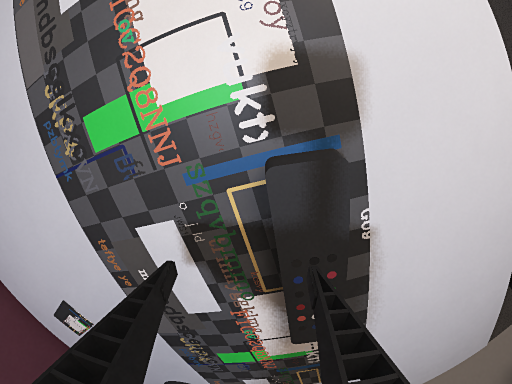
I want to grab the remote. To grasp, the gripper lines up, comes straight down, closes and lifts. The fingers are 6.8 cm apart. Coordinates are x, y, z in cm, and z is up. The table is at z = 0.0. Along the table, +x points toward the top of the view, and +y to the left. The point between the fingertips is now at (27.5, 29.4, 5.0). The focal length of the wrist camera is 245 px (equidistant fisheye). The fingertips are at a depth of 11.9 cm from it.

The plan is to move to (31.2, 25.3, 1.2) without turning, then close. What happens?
It's held firmly, and lifts cleanly.

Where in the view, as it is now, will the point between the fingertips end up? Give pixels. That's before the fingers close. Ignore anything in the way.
(315, 175)
